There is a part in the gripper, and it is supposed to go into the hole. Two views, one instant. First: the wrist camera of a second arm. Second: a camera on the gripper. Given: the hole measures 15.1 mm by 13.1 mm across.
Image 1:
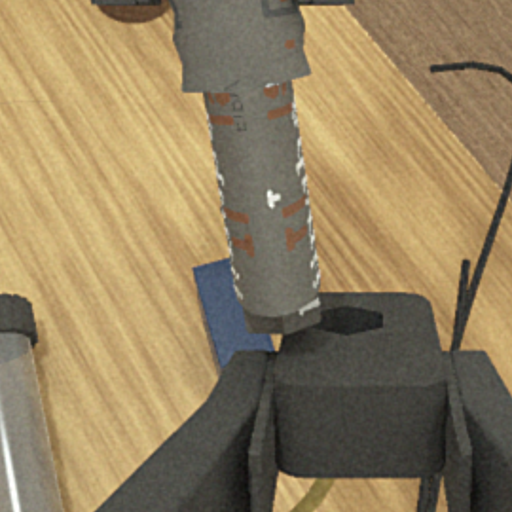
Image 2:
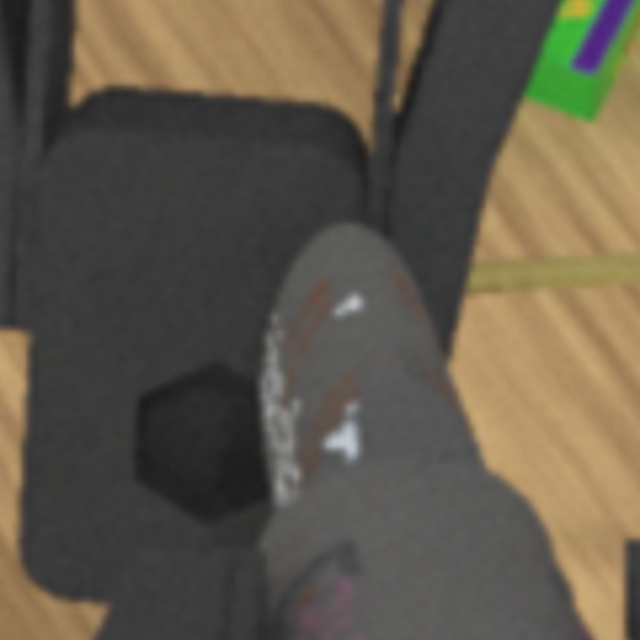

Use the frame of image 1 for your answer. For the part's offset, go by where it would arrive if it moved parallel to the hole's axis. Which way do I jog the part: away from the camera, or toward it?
away
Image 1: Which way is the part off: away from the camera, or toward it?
toward
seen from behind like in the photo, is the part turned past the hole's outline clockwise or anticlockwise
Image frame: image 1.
anticlockwise
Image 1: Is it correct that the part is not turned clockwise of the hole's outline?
Yes
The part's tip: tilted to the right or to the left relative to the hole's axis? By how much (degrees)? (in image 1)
Right, 7 degrees
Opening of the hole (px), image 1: x=346, y=319
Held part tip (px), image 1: x=283, y=320
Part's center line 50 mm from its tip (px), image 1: x=238, y=26
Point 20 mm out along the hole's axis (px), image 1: x=346, y=212
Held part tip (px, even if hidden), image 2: x=344, y=384
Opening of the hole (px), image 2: x=212, y=443
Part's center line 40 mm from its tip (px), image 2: x=402, y=596
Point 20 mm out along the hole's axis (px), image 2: x=191, y=542
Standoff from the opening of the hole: 3 mm
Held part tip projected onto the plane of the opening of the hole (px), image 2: x=345, y=373
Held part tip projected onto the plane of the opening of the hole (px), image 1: x=284, y=334
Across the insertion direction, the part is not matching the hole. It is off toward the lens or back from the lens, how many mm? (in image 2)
Toward the lens, 8 mm.
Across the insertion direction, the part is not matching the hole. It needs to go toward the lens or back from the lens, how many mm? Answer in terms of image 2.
Back from the lens, 8 mm.
